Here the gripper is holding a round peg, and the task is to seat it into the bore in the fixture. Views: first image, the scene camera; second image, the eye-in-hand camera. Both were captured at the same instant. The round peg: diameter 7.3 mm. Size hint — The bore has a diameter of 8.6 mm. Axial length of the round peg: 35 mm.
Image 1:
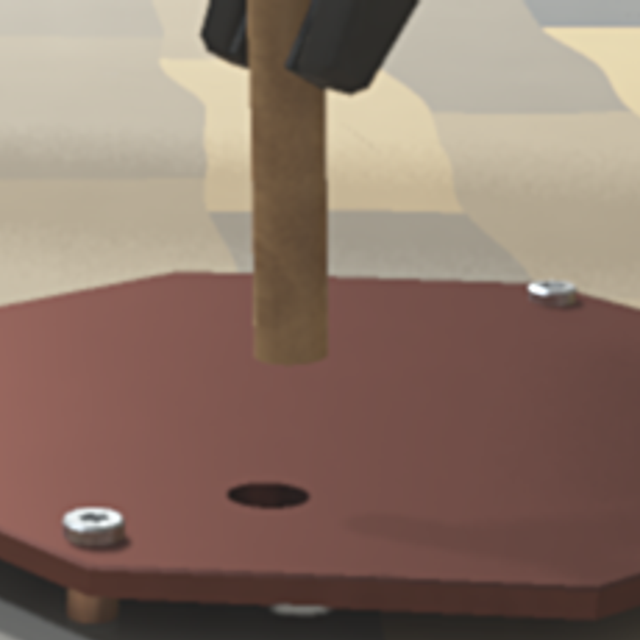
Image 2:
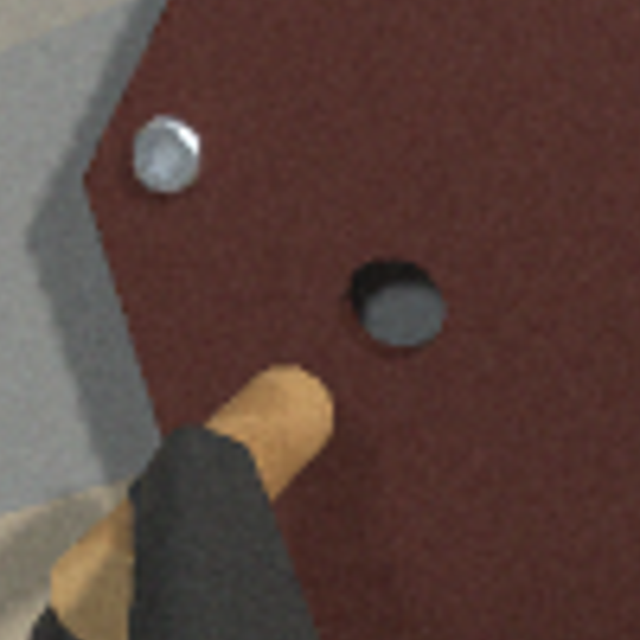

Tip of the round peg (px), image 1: [291, 354]
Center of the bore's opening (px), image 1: [268, 495]
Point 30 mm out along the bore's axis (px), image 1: [280, 200]
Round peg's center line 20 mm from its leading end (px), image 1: [288, 149]
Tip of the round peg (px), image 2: [287, 412]
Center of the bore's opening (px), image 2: [391, 309]
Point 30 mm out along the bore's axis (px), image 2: [277, 456]
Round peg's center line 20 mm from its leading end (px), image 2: [190, 510]
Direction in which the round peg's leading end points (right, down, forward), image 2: [0.44, -0.42, 0.79]
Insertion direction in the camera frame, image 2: [0.42, -0.47, 0.78]
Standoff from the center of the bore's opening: 15.9 mm
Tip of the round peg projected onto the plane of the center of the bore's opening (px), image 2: [345, 339]
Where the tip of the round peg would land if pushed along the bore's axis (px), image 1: [284, 509]

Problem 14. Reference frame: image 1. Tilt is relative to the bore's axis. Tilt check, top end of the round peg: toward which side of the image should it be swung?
Right

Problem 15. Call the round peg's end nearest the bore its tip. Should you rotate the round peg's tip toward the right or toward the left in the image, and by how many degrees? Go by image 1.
Toward the left, 3°

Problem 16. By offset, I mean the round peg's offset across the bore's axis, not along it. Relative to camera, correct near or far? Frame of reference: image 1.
Far

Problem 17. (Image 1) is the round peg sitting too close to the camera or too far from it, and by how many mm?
too close to the camera, 4.4 mm

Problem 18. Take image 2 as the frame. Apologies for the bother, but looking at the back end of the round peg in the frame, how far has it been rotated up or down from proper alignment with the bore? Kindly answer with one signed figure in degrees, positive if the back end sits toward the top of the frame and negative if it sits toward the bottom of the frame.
+3°

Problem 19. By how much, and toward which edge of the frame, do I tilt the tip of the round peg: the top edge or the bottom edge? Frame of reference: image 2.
3° toward the top edge
